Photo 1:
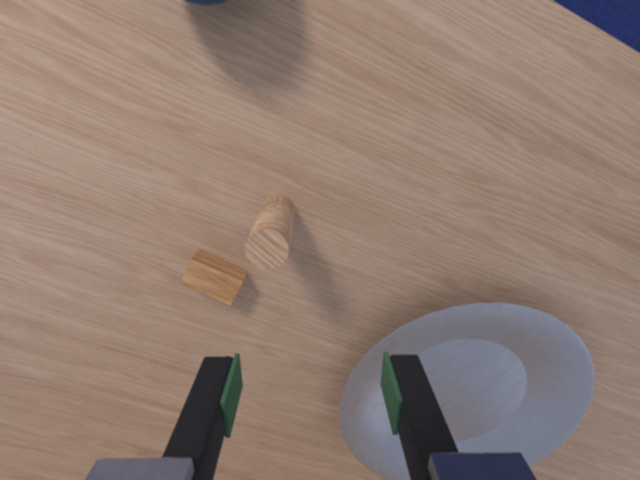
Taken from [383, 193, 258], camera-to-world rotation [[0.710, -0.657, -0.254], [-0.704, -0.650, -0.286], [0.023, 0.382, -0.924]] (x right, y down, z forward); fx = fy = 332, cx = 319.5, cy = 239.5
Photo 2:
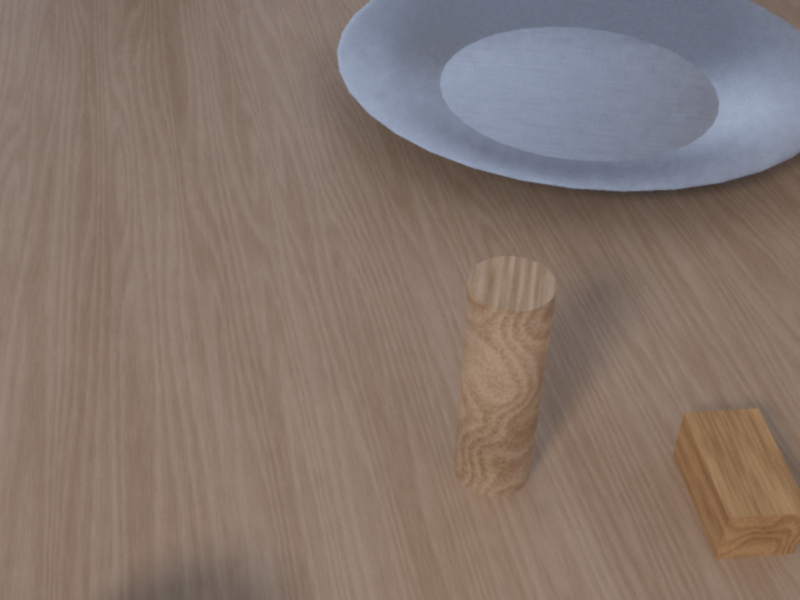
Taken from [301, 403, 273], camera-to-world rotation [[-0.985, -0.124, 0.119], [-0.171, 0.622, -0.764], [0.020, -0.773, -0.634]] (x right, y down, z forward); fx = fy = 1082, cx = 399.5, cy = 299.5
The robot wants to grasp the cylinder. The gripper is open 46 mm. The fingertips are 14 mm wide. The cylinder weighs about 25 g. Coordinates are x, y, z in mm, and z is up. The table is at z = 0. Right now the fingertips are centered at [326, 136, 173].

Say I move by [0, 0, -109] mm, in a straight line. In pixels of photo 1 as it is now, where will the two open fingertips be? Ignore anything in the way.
[275, 240] and [348, 240]

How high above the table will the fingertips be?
64 mm

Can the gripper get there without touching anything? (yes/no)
no

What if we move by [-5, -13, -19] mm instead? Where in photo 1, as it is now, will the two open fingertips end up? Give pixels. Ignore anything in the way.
[266, 357] and [382, 356]

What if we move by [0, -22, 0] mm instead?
[289, 403] and [422, 401]

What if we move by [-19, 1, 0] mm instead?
[201, 399] and [336, 397]

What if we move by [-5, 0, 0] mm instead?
[231, 377] and [370, 376]

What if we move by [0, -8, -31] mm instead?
[270, 324] and [379, 323]
